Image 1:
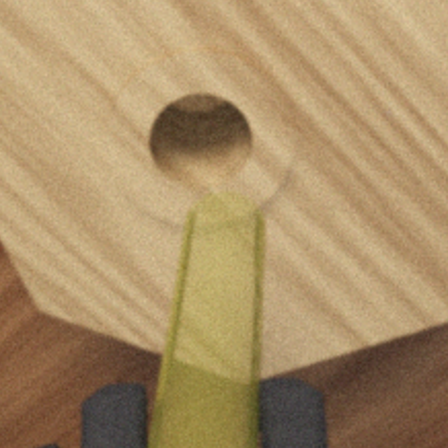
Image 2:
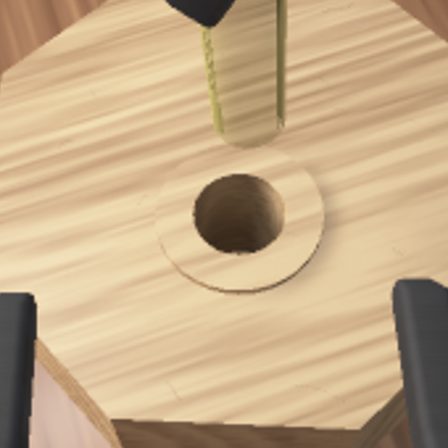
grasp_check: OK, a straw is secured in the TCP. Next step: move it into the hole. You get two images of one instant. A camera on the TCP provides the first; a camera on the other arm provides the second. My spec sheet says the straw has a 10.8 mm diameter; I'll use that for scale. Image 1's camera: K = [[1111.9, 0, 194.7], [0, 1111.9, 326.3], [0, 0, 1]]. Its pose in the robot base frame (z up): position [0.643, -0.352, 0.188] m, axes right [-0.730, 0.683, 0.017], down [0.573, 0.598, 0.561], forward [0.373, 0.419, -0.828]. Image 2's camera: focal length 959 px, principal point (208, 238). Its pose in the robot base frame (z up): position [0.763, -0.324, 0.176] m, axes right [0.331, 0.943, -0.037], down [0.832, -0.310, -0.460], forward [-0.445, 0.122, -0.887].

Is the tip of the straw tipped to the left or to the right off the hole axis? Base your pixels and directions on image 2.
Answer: Right

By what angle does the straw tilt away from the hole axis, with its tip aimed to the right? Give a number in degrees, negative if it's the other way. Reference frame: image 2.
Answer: 2

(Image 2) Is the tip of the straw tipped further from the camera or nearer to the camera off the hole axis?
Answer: Further

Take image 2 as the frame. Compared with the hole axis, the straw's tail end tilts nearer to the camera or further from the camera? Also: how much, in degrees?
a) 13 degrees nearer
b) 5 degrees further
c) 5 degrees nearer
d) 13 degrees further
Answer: c

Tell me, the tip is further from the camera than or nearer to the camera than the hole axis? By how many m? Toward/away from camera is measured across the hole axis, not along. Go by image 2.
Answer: Further, 0.0023 m

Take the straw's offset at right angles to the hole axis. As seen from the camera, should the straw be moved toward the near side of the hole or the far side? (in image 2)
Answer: near
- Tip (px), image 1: (225, 227)
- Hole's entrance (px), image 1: (200, 142)
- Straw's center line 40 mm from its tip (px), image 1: (206, 417)
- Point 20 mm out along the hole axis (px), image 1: (203, 204)
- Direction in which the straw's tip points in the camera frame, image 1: [0.07, -0.56, 0.83]
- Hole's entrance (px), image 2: (239, 213)
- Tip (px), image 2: (248, 116)
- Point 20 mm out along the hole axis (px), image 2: (238, 149)
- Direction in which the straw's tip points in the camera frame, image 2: [0.07, 0.39, 0.92]
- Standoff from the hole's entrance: 0.0254 m
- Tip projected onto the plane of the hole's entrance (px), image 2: (248, 201)
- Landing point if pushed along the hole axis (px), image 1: (218, 145)
